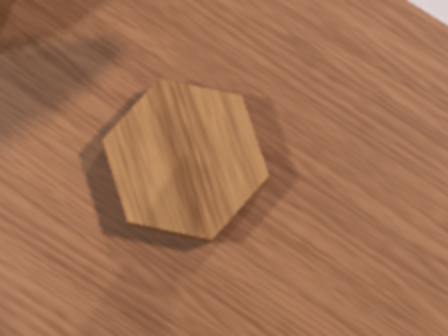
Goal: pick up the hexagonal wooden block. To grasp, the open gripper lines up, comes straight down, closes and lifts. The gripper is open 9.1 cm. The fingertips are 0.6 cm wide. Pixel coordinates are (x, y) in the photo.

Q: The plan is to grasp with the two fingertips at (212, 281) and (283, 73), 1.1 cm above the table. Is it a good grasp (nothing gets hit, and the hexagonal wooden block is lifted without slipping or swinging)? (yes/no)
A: no
